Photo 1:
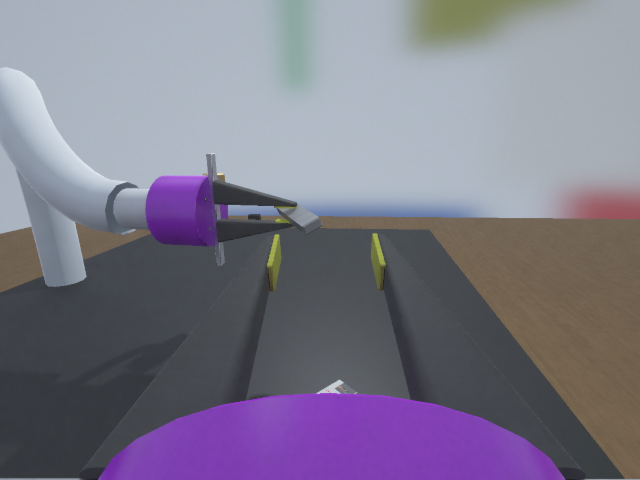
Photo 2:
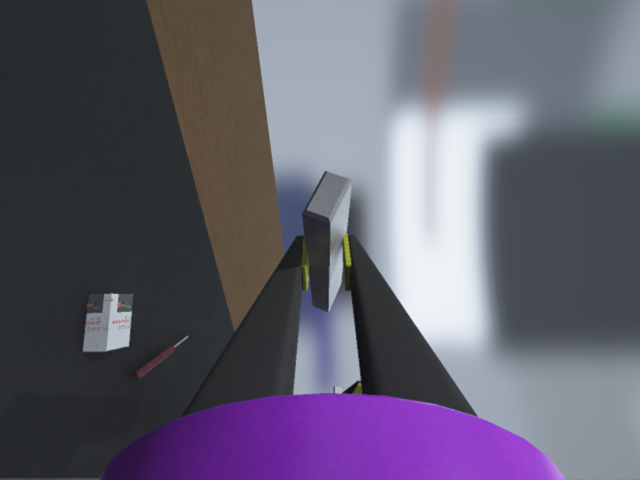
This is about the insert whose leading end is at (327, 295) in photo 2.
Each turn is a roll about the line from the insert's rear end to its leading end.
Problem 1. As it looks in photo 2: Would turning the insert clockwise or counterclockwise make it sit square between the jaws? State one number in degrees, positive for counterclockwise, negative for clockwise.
24

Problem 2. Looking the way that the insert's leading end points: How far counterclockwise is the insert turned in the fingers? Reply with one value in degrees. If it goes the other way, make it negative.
-24

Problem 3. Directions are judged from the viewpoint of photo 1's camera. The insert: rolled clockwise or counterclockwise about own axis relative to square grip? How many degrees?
Counterclockwise, 24°

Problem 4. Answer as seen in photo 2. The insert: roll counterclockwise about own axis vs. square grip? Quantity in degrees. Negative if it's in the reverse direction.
-24
